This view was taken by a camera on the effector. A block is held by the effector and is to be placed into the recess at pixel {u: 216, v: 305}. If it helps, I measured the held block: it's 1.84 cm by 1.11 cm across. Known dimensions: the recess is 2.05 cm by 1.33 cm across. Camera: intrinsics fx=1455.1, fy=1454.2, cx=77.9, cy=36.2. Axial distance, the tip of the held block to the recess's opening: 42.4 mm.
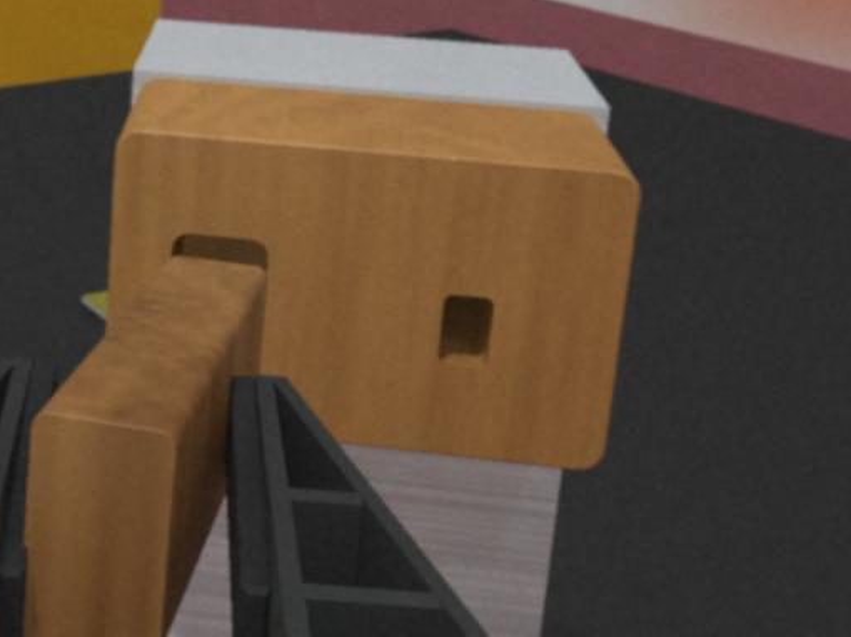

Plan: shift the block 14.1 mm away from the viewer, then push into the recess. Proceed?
Not yet. Tilt the block's rear end 7.1° to the right and 6.9° away from the viewer, pivoting on its tip. Then make that move, and push it straight in.

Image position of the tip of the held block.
(210, 343)

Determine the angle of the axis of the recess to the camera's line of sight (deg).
23.6°

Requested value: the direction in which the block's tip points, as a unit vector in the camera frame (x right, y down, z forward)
[0.26, -0.09, 0.96]

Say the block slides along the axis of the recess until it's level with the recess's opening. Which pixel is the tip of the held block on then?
(231, 211)

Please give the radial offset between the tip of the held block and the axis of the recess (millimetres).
14.1 mm
